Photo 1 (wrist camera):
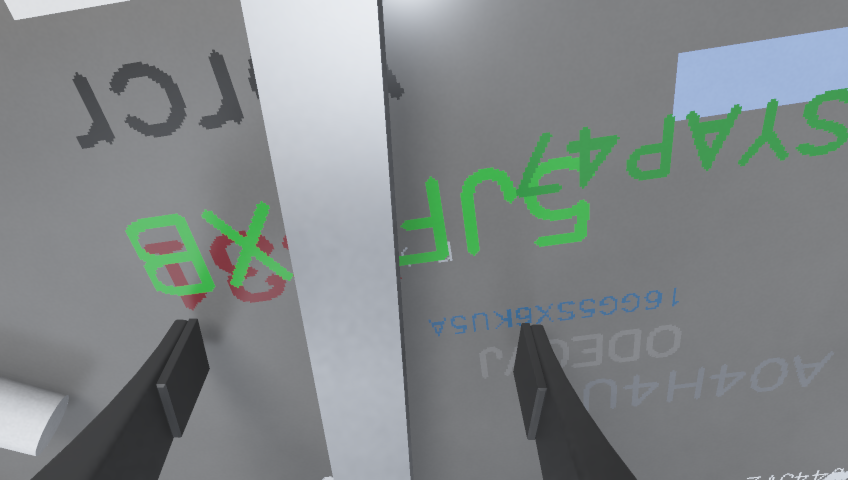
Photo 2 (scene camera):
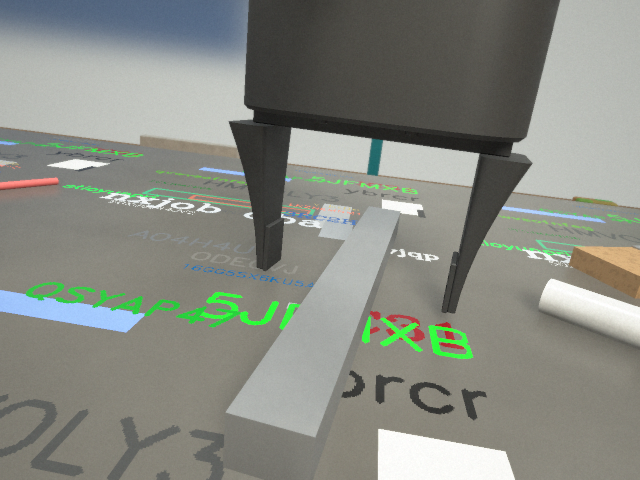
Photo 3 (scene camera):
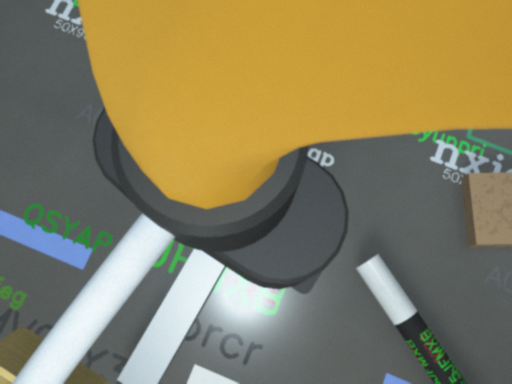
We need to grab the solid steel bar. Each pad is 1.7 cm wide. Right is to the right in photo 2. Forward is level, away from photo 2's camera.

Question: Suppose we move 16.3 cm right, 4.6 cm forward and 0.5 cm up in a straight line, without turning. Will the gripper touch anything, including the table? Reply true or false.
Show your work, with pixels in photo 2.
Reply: Path of the gripper's tip: (353, 283) to (638, 270)
Height above the table: 0.4 cm to 0.9 cm
After 3.3 cm, a finger hits the solid steel bar at (346, 238).
Answer: true
